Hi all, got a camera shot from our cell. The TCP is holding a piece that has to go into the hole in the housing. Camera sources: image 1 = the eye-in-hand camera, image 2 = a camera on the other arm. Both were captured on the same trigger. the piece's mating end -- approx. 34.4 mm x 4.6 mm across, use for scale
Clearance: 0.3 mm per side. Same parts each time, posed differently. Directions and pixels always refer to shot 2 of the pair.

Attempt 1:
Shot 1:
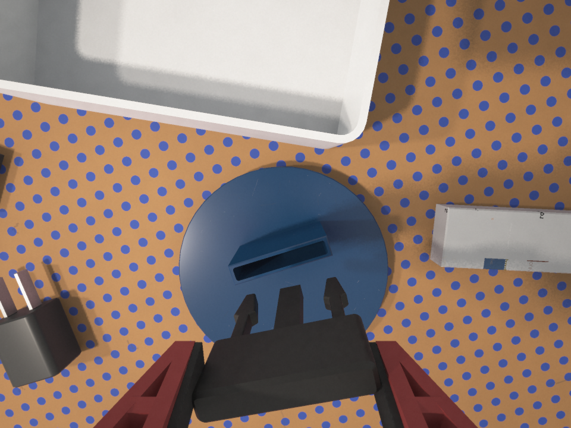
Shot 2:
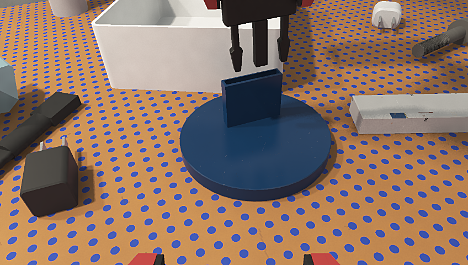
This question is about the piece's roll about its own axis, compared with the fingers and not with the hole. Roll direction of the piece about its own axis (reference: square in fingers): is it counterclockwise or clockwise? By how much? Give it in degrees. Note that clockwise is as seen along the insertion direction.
Counterclockwise, 14°
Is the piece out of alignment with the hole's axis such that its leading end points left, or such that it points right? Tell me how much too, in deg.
Right, 2°
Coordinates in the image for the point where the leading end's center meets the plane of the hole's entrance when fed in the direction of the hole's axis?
x=260, y=82

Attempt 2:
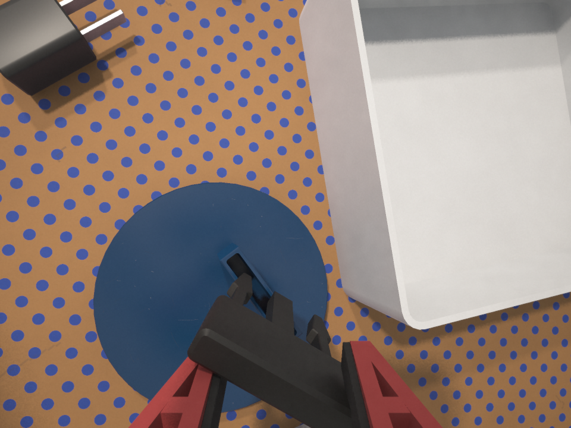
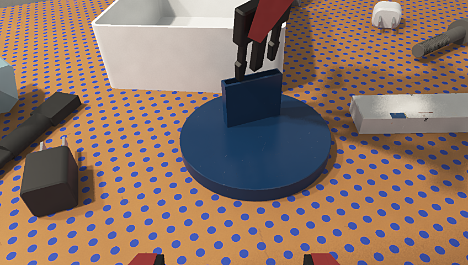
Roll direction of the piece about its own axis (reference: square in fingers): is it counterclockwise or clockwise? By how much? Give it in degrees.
Clockwise, 31°
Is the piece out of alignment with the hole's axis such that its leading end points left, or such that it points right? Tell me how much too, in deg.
Left, 6°
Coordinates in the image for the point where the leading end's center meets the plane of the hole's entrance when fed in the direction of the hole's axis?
x=255, y=72

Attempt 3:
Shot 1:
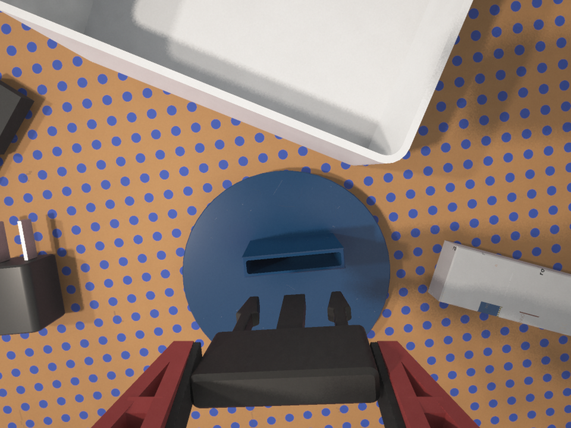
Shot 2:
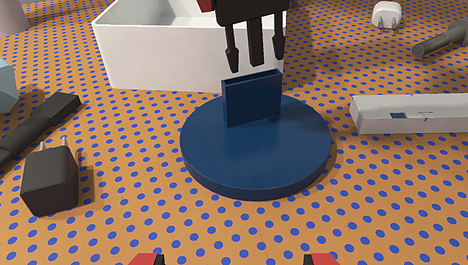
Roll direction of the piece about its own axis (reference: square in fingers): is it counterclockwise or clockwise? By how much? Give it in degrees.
Counterclockwise, 5°
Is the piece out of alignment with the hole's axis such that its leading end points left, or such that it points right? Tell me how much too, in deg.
Right, 4°
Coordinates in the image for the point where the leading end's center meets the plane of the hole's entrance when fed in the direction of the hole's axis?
x=256, y=84

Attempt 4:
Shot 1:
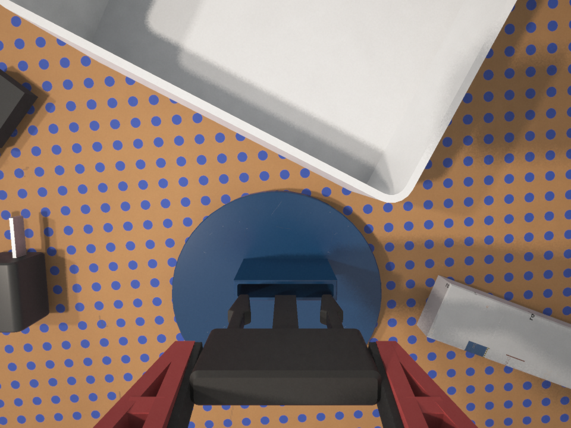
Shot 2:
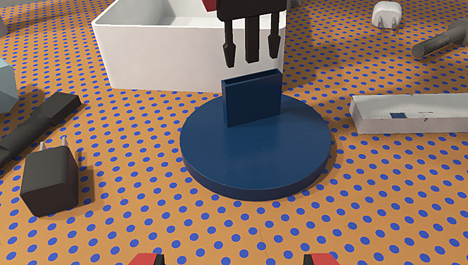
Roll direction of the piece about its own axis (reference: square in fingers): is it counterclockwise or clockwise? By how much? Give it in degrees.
0°
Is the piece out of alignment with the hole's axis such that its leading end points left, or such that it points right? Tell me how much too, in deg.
0°
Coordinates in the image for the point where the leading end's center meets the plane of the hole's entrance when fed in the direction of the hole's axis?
x=252, y=76

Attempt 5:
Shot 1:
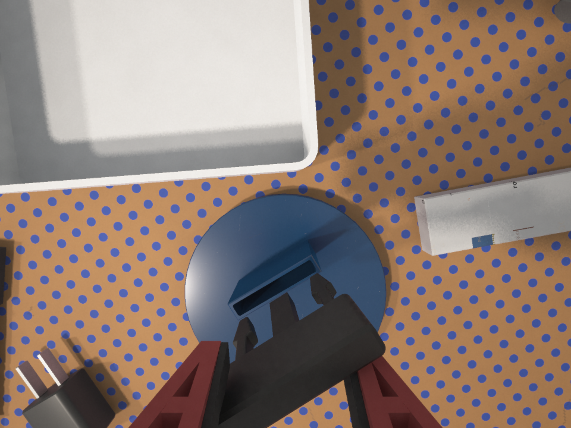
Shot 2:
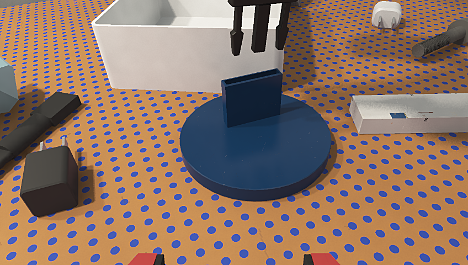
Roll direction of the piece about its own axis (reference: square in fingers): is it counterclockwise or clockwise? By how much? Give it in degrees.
Counterclockwise, 31°
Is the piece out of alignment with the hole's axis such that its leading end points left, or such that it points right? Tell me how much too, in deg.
Left, 5°
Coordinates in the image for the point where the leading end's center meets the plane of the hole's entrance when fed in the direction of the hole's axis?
x=257, y=76
